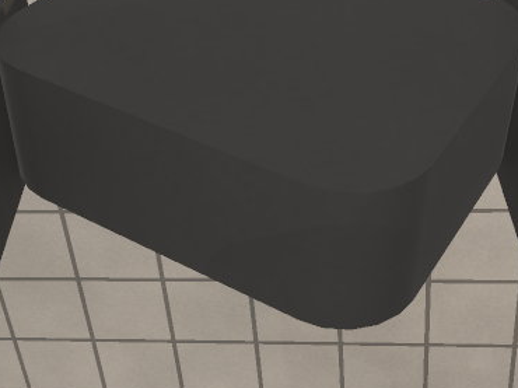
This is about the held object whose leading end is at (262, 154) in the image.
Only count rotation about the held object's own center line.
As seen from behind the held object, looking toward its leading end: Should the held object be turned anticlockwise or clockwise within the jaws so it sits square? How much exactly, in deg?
anticlockwise, 32°

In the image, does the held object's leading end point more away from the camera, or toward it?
away

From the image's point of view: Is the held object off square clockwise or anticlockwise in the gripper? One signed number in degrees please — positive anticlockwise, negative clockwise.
-32

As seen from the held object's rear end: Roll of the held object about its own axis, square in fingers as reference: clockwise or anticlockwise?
clockwise
